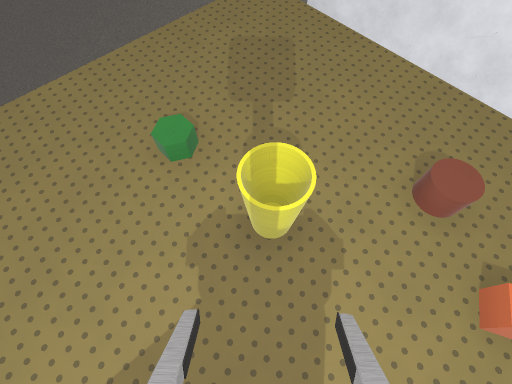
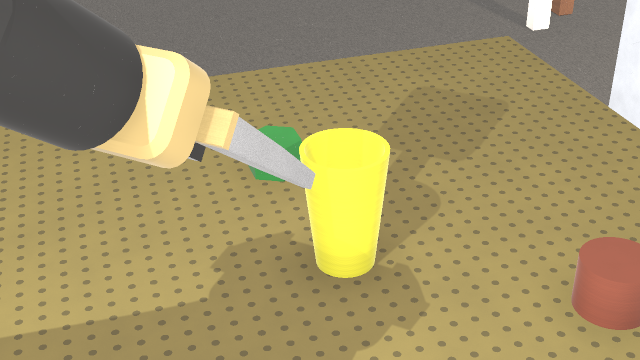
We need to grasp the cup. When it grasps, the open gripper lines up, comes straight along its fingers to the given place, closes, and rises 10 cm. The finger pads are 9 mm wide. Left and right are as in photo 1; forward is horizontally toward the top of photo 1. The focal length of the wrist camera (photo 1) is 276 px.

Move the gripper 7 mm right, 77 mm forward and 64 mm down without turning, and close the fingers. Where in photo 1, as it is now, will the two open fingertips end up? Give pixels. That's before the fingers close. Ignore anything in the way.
(232, 219) and (312, 220)

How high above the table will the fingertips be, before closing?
70 mm

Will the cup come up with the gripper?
No

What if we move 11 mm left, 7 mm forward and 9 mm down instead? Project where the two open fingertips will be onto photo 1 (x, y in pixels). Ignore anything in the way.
(183, 301) and (309, 304)

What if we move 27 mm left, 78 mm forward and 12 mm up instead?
(163, 169) and (277, 171)
